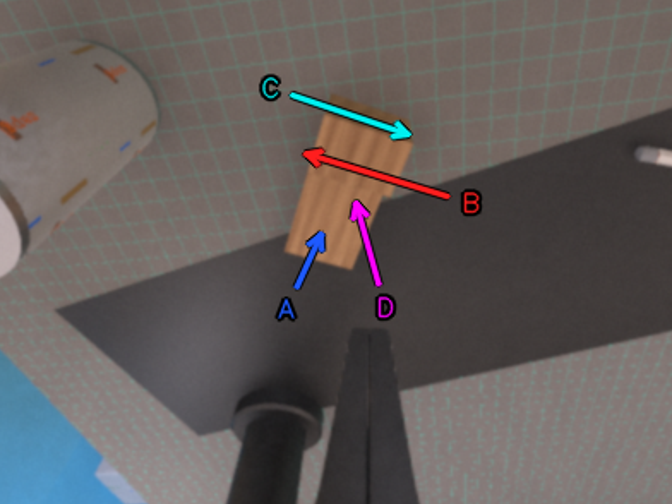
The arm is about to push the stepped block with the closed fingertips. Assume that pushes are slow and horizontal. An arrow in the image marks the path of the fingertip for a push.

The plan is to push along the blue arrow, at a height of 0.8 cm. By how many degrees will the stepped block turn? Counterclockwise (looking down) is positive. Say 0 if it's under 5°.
0
